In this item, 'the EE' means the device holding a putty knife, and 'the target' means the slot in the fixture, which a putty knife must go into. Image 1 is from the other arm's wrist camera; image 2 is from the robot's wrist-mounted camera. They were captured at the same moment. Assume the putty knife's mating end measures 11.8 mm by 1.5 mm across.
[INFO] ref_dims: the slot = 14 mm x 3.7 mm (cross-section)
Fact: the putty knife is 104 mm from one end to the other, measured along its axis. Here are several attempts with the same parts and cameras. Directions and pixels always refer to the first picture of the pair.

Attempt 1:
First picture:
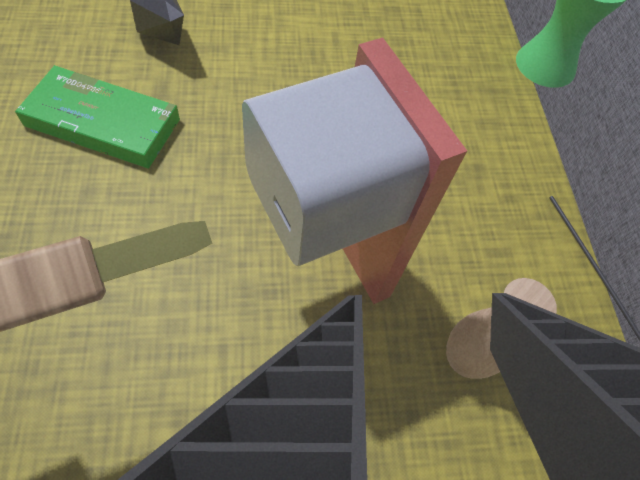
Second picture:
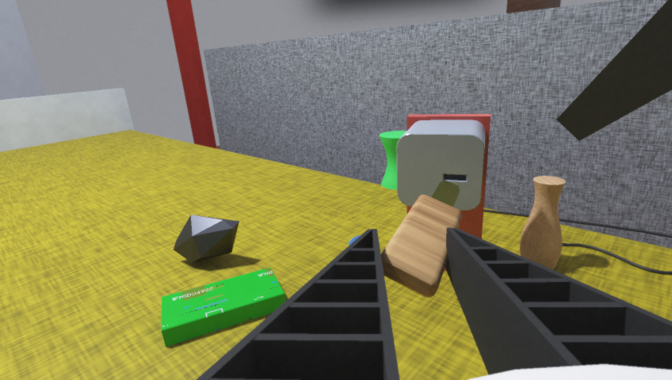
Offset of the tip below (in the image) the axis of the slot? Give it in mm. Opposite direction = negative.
-3
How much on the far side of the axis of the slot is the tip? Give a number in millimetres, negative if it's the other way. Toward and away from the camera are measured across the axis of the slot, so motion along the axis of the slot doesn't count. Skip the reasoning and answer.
-5
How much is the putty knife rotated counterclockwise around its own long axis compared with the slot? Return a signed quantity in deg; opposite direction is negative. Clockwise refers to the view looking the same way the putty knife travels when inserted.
-21
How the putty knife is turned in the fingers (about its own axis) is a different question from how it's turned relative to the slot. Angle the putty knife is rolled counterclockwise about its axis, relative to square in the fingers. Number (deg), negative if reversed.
-20
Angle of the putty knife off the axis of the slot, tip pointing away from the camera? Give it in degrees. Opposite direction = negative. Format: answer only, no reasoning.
-2
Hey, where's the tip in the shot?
x=208, y=232
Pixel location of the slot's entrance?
x=281, y=213
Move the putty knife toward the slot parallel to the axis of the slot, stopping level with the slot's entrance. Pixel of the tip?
x=282, y=205
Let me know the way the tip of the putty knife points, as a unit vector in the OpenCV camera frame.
[0.92, -0.30, 0.26]
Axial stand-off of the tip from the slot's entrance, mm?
29 mm

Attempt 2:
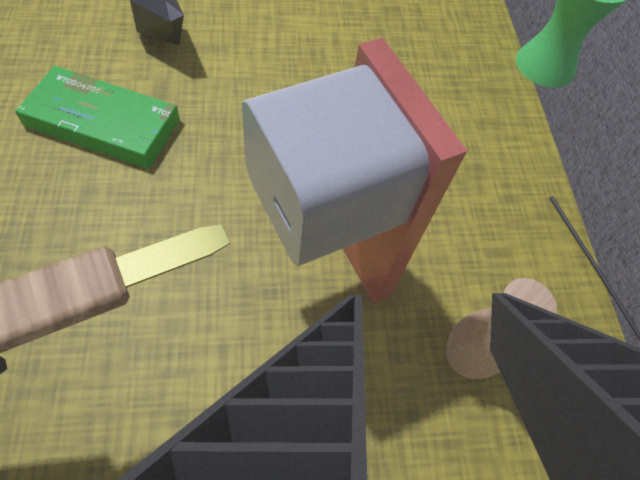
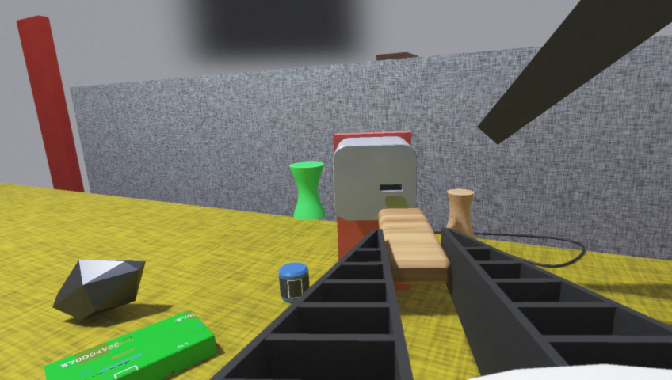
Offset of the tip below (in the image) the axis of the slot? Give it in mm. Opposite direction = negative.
0
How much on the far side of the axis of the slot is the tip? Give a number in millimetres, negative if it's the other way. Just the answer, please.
0
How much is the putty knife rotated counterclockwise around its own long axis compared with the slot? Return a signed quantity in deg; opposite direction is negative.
0
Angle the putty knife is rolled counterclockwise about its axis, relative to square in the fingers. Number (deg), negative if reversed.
0
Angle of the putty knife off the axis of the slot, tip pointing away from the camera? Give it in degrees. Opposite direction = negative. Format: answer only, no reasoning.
0
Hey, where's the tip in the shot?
x=225, y=234
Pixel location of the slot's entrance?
x=281, y=213
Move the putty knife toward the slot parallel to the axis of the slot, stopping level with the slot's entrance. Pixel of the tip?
x=281, y=213
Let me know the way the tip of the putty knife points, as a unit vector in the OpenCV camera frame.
[0.89, -0.35, 0.28]
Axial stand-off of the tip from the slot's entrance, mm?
23 mm
